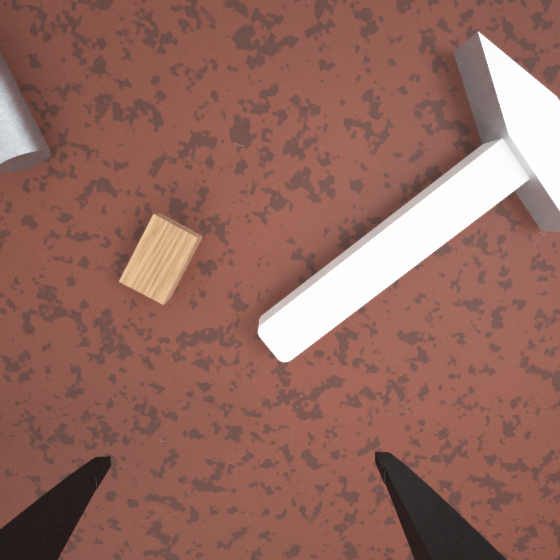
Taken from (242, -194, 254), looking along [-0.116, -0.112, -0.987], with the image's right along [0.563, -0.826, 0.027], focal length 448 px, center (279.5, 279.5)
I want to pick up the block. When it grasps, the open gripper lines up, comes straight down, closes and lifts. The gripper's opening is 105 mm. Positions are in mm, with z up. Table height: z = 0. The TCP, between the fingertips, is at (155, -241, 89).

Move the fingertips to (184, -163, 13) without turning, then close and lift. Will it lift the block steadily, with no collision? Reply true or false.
true
